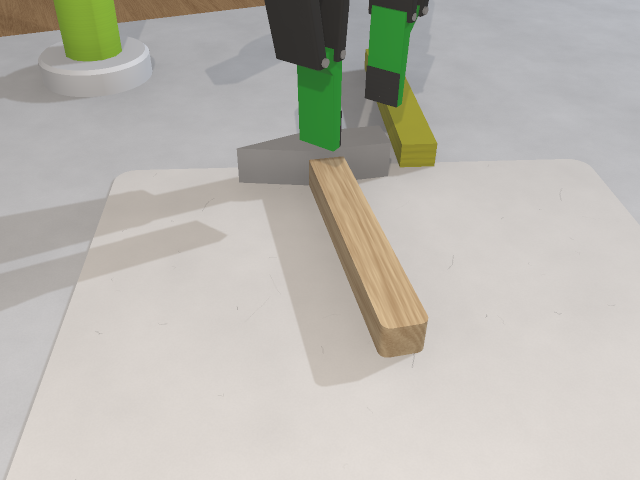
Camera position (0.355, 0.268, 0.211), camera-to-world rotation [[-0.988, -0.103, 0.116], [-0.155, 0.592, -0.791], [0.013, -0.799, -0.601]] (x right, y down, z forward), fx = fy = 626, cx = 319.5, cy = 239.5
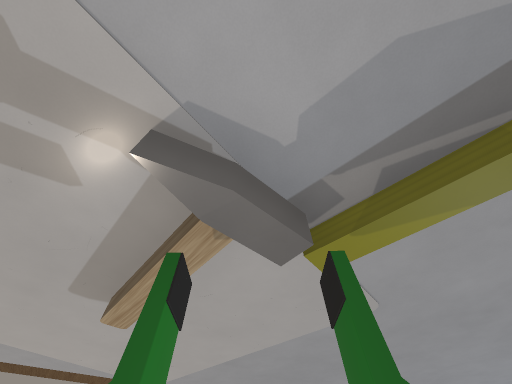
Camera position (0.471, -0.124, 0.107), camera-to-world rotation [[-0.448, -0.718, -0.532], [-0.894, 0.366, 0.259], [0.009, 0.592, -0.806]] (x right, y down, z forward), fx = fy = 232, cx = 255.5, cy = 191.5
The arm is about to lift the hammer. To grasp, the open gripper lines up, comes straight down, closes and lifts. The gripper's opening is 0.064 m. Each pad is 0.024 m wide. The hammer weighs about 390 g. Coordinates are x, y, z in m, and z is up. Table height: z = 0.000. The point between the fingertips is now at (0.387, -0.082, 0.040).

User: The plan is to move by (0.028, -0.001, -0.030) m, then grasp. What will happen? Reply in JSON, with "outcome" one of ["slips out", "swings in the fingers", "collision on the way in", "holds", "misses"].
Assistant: {"outcome": "holds"}

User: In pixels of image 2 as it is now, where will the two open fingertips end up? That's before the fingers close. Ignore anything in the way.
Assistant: (169, 188) and (294, 186)

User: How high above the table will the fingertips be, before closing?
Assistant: 0.010 m

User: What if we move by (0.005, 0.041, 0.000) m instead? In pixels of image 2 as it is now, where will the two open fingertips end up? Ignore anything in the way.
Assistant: (116, 286) and (242, 284)

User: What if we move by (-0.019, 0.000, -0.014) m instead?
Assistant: (213, 265) and (327, 264)
